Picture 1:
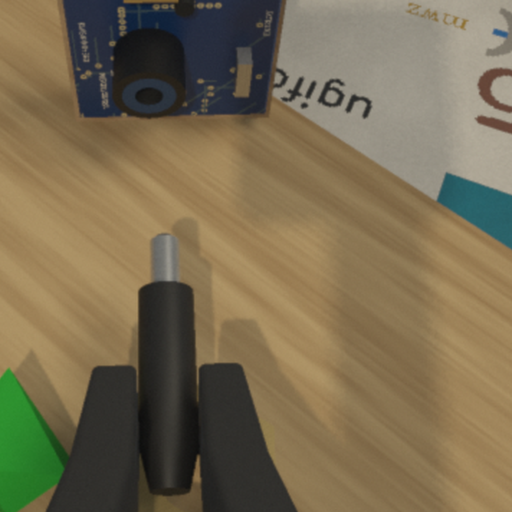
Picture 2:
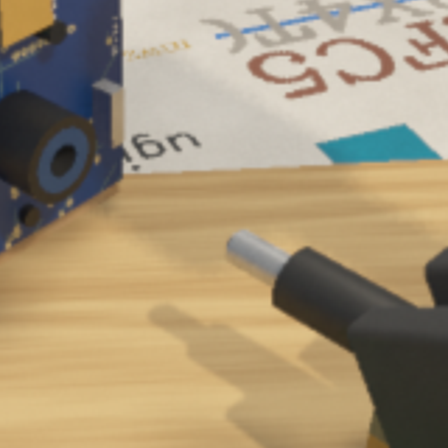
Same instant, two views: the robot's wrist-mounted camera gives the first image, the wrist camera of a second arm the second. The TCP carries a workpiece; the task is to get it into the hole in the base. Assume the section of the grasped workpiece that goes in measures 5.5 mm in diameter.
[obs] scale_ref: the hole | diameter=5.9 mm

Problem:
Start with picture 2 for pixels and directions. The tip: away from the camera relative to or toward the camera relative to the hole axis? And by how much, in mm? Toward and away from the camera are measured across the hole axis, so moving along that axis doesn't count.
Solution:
away, 2.7 mm

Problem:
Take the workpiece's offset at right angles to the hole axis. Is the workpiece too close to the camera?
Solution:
No.

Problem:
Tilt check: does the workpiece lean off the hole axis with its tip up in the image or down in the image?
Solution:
up

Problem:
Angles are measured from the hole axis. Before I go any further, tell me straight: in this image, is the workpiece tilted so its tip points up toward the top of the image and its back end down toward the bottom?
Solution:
Yes

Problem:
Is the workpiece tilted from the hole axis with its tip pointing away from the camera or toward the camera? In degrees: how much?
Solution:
toward, 1.6°
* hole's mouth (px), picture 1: (149, 96)
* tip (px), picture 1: (164, 237)
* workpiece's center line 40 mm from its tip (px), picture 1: (169, 457)
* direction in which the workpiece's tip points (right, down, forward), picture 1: [-0.02, -0.86, 0.52]
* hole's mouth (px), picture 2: (63, 160)
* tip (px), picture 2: (233, 243)
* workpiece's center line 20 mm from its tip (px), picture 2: (345, 307)
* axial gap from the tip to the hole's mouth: 32.9 mm
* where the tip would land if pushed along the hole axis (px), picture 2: (75, 160)
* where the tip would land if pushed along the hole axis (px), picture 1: (161, 99)

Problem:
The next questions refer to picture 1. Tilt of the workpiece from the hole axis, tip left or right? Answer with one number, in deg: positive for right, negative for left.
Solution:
-0.1
